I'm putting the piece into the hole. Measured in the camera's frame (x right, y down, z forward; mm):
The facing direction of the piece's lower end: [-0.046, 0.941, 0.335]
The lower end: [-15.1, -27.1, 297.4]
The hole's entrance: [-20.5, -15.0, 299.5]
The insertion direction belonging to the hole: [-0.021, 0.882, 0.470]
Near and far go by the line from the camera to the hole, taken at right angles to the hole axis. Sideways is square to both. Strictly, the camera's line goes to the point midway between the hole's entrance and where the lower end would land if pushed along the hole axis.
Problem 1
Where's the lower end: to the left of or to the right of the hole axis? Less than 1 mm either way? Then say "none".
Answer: Right
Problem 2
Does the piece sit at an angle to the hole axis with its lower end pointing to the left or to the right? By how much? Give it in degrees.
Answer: Left, 2°
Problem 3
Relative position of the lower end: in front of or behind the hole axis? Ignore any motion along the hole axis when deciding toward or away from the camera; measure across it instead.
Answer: Behind
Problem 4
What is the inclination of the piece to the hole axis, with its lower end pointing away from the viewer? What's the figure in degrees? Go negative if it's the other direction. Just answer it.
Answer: -8
